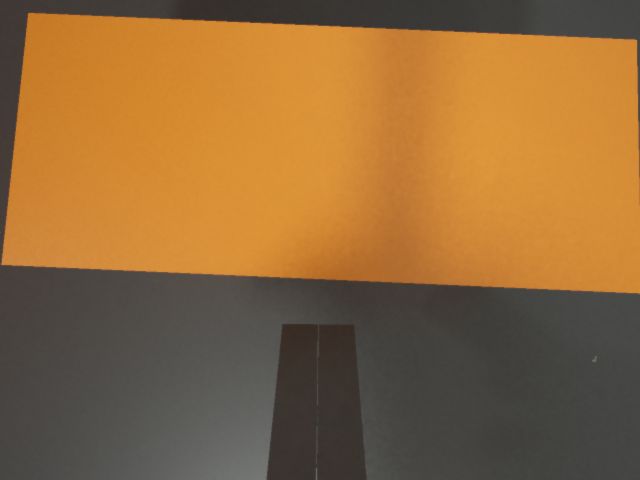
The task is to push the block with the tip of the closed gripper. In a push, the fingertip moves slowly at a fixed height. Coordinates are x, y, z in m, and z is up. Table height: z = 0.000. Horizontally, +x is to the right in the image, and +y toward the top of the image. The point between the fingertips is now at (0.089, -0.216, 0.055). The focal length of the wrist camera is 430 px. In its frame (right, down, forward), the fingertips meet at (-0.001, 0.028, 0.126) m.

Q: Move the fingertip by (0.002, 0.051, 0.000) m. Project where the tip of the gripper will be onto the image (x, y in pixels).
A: (324, 165)

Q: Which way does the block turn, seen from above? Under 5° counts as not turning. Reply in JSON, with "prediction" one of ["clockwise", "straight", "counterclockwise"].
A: {"prediction": "straight"}

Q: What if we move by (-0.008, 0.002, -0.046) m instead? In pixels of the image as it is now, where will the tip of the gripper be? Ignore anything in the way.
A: (298, 314)

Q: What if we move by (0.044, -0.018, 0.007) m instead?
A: (480, 406)

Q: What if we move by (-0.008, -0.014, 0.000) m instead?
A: (289, 385)

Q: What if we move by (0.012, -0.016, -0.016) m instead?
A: (355, 379)
